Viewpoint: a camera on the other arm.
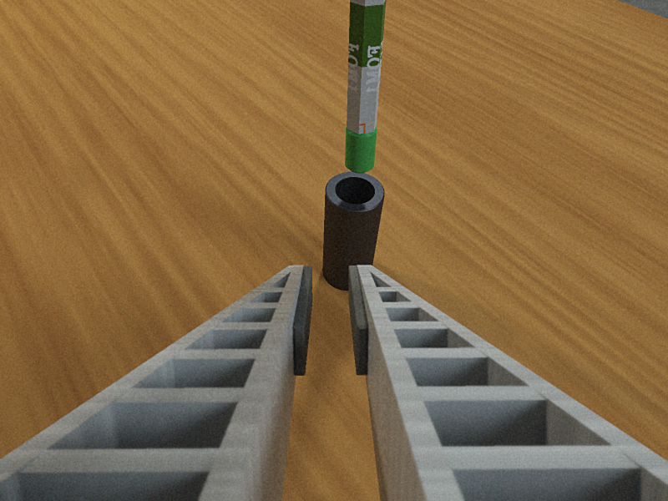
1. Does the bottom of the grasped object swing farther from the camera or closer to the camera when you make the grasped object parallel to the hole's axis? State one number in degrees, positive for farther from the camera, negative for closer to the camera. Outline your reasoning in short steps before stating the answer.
If it were straight, the grasped object would be seen about 51° from end-on
It's seen about 56° from end-on
Its back end leans 56 - 51 = 5° farther from the camera, so its bottom points closer to the camera
So: 5
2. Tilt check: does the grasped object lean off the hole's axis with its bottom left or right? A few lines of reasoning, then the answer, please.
Bottom at [359, 166]
30 mm back along its center line: [364, 75]
If it were straight, that would be at [368, 79]
The difference has a component of 4.9 px left
At about 3.66 px/mm, that's 4.9 / 3.66 = 1.3 mm
Its back end leans asin(1.3 / 30) = 2° that way, so its bottom points right
So: Right
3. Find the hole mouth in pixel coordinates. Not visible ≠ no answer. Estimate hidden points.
[355, 190]
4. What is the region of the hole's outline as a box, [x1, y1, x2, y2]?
[335, 177, 375, 204]
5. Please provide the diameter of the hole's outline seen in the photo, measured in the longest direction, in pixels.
40
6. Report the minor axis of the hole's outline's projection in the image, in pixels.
27
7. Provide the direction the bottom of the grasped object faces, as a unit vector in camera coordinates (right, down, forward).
[-0.01, 0.71, 0.70]
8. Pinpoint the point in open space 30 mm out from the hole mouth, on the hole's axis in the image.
[362, 113]
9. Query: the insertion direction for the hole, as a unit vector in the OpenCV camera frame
[-0.04, 0.65, 0.76]
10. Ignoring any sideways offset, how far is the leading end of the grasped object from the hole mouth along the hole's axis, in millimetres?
11.1 mm
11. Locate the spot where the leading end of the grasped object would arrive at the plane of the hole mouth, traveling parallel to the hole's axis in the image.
[356, 192]
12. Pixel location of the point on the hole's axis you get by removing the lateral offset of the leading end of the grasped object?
[357, 164]
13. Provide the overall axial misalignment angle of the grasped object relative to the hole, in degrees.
6
